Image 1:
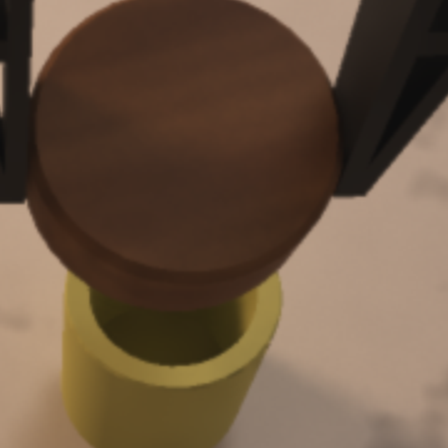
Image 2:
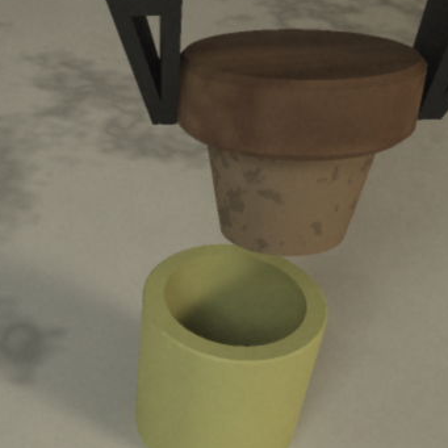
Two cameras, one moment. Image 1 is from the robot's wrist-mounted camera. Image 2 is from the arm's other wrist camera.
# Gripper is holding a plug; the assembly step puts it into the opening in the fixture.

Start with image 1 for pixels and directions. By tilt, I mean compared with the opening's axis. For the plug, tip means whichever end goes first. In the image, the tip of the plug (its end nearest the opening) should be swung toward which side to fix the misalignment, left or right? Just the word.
right
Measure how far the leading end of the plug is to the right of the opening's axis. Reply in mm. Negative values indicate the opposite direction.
-5.2
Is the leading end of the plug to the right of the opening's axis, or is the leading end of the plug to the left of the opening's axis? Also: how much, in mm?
left, 5.2 mm
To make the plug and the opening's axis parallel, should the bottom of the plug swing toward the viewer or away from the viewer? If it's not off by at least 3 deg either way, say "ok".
toward
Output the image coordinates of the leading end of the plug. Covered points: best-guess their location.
[144, 234]
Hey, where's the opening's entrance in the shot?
[172, 291]
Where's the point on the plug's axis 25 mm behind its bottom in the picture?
[185, 130]
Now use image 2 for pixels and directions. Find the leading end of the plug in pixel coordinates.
[282, 228]
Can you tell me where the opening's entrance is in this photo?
[235, 297]
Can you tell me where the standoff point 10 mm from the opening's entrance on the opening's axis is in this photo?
[243, 247]
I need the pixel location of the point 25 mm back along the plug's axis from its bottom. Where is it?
[299, 55]
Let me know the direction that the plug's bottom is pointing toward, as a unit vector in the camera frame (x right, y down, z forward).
[0.02, 0.83, 0.56]
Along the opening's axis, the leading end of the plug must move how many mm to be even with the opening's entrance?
13.9 mm
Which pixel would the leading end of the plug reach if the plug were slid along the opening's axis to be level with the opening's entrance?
[266, 299]
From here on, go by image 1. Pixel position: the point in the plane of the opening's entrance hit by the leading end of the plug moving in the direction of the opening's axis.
[135, 292]
